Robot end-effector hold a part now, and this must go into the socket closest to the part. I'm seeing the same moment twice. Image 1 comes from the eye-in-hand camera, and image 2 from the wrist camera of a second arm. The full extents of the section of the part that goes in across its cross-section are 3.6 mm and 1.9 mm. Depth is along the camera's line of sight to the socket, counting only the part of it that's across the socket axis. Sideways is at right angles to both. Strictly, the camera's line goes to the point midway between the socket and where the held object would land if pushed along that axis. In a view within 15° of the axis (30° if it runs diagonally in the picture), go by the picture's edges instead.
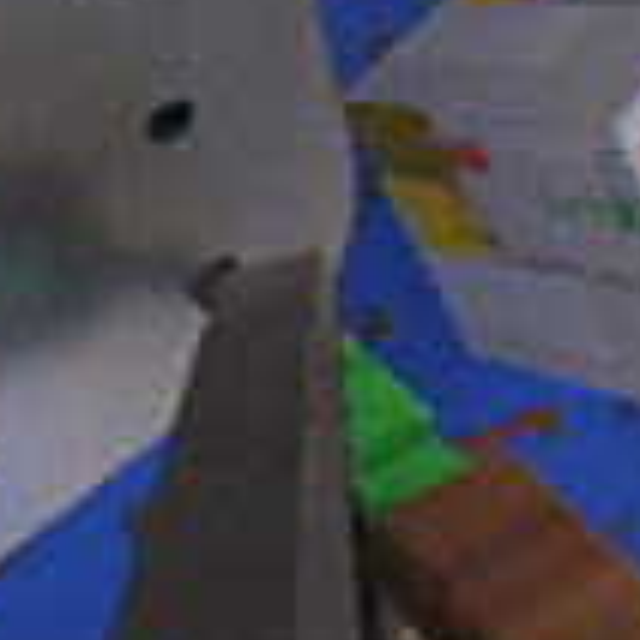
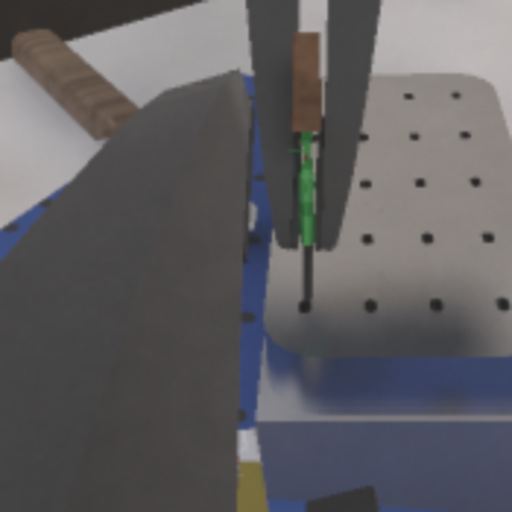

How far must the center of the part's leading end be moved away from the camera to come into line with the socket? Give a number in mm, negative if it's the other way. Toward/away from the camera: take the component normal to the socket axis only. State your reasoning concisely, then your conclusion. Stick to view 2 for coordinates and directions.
View 2: leading end at (307, 298), socket at (304, 306)
View 1: leading end at (210, 285), socket at (217, 280)
Let g be the gap along the axis, d the offset away from view 2's camera, and s the offset to the right in view 2
s ≈ 0.7 mm
In view 2 it looks 1.6 mm out along the axis: 0.81 g + 0.59 d = 1.6
In view 1 it looks -0.3 mm out along the axis: 0.67 g - 0.48 d - 0.57 s = -0.3
Solving: g = 1.1 mm, d = 1.3 mm
Answer: -1.3
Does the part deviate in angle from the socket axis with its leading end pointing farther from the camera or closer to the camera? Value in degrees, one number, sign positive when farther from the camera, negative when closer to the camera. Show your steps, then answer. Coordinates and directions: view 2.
If it were straight, the part would be seen about 54° from end-on
It's seen about 72° from end-on
Its tail end leans 72 - 54 = 18° farther from the camera, so its leading end points closer to the camera
Answer: -18
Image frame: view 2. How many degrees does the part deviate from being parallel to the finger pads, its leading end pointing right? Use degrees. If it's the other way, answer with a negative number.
2
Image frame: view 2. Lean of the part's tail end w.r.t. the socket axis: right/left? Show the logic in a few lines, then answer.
Leading end at (307, 298)
50 mm back along its center line: (306, 50)
If it were straight, that would be at (295, 71)
The difference has a component of 12.6 px right
At about 5.16 px/mm, that's 12.6 / 5.16 = 2.4 mm
Its tail end leans asin(2.4 / 50) = 3° that way, so its leading end points left
Answer: right
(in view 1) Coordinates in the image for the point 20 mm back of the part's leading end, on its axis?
(330, 406)
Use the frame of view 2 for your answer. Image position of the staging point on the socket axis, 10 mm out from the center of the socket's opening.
(302, 263)
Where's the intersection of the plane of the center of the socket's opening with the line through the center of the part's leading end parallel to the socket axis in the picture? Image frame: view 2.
(308, 302)
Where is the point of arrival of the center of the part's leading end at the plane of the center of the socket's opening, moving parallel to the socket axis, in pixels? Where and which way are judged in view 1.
(201, 281)
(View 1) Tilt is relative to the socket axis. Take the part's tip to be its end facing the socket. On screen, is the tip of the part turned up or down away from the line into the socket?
up
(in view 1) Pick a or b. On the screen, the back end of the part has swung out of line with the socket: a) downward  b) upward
a
